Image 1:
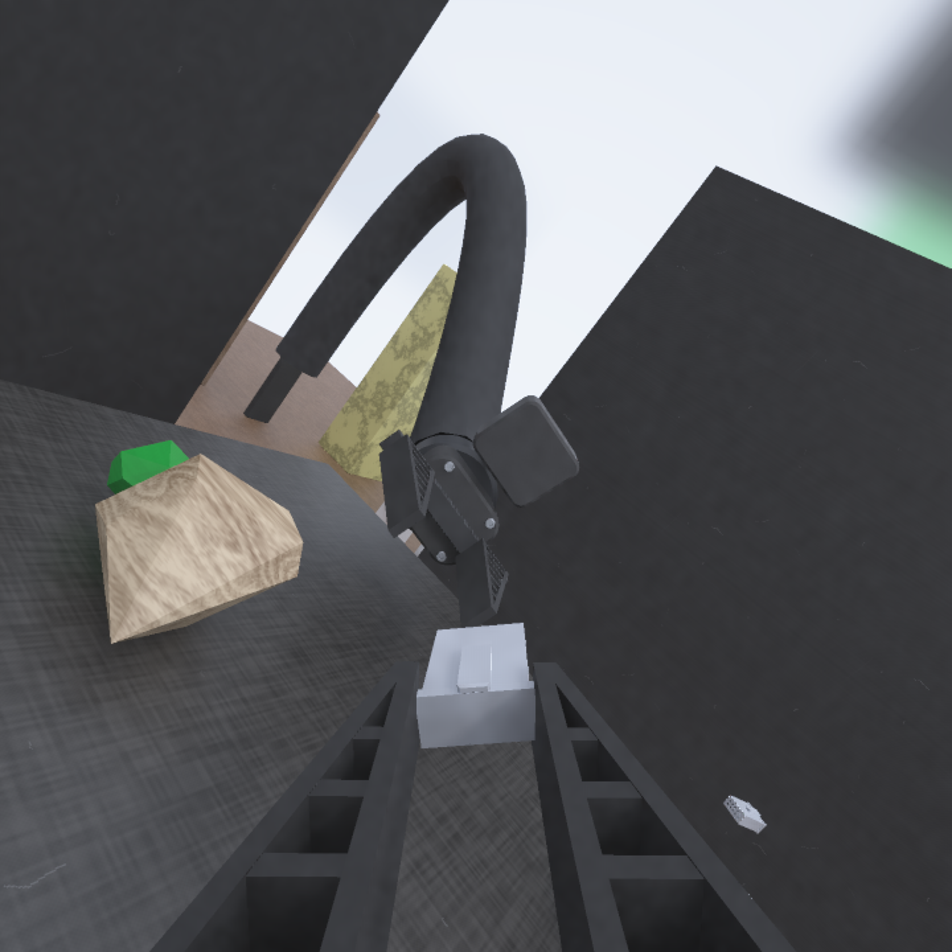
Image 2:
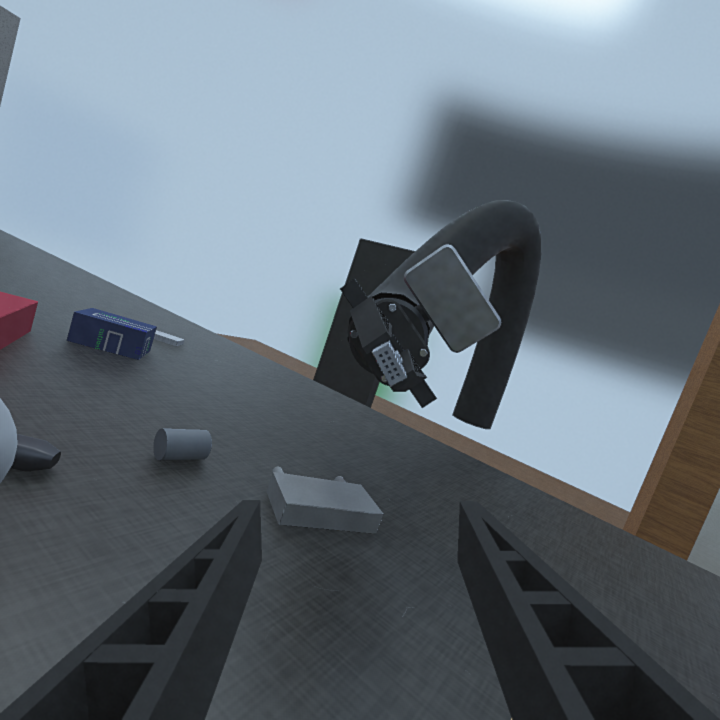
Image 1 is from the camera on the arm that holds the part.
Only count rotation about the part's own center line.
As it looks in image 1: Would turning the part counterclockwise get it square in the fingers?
no
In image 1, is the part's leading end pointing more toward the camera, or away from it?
away
